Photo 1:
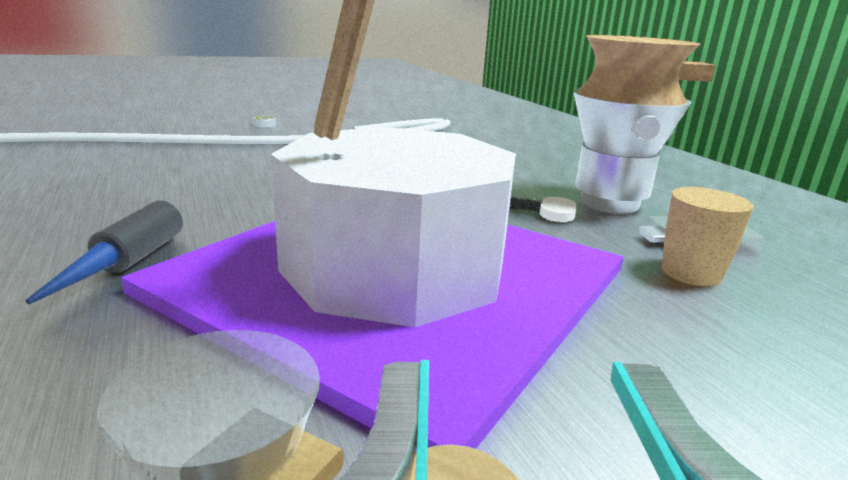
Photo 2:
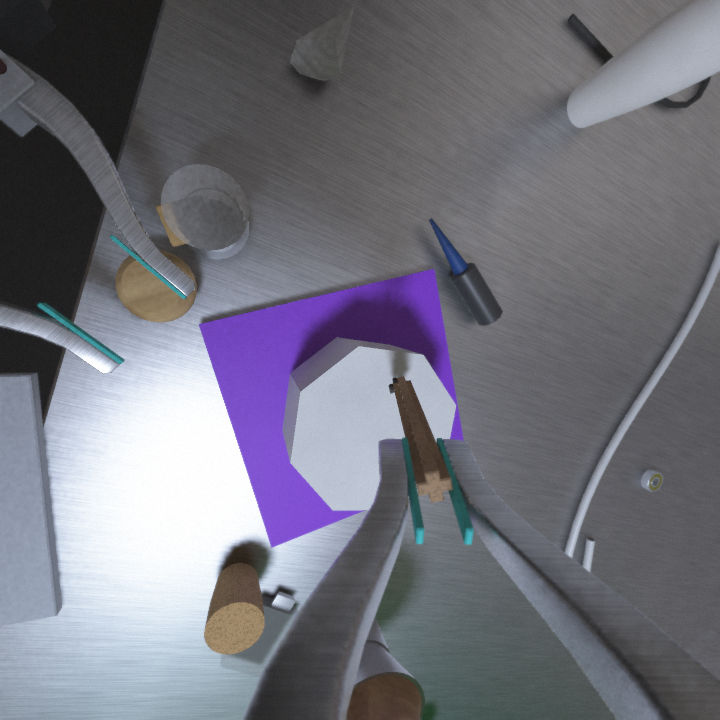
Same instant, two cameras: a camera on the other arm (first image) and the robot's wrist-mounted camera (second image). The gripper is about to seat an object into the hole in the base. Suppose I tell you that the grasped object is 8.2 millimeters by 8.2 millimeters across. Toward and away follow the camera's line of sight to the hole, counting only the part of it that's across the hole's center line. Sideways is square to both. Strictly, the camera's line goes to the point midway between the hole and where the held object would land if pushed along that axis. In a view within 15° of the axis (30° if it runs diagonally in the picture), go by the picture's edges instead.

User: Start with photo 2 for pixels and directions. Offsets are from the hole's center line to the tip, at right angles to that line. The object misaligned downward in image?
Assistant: No

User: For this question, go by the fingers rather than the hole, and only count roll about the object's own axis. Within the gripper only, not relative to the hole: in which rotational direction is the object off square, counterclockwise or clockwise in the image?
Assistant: Counterclockwise

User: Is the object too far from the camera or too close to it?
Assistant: Too close to the camera, by 2.7 mm.

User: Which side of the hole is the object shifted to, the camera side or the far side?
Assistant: The camera side, 2.7 mm.

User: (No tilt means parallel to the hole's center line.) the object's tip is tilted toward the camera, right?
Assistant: no

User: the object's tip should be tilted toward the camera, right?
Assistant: yes

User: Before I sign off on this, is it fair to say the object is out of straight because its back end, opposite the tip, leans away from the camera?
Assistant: No

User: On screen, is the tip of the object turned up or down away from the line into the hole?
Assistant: up
